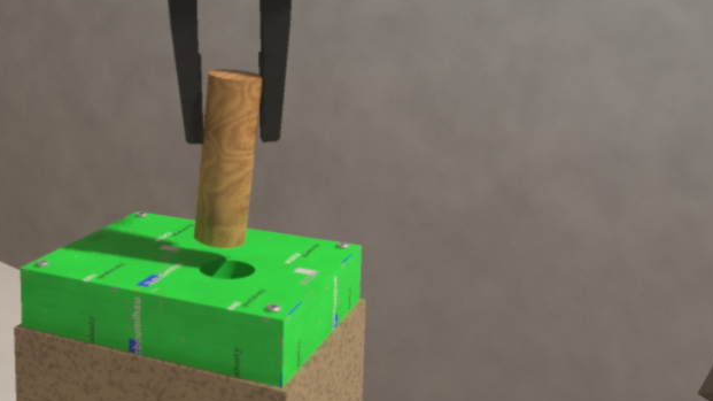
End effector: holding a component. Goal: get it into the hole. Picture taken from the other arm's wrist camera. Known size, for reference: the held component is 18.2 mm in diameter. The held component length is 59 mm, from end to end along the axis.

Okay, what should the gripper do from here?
Tilt the component's tail end 5° left and 4° away from the camera, pivoting on its leading end. Move the component 2.8 mm right and 6.9 mm towards the camera. Then guide it straight in.
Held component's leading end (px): (219, 238)
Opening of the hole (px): (227, 269)
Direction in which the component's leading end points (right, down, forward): [-0.08, 0.97, 0.23]
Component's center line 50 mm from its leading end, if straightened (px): (220, 97)
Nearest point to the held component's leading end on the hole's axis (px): (227, 244)
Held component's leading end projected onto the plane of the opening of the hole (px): (219, 262)
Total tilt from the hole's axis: 6°
